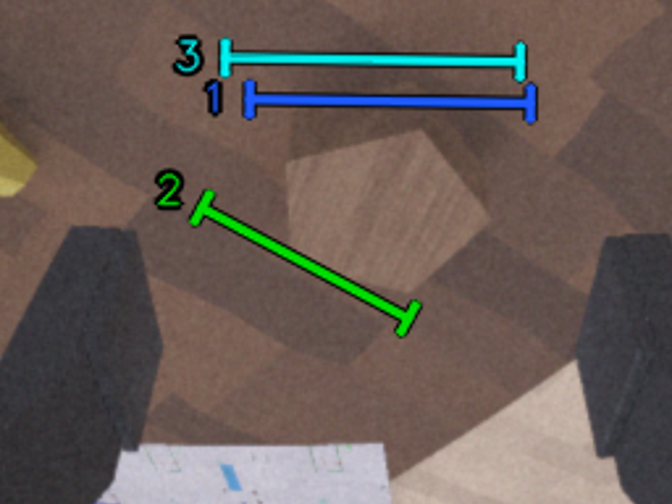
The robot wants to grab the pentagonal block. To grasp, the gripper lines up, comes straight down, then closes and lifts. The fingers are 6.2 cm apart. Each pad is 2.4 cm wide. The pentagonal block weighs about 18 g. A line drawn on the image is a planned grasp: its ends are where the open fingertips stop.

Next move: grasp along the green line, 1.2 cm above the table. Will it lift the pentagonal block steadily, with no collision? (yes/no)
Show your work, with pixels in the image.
Open fingertips: (201, 207) and (408, 318)
Way in: clear.
The fingers overlap it by 0.8 cm from their tips.
They only catch its edge, so the first finger pushes it aside.
Answer: no
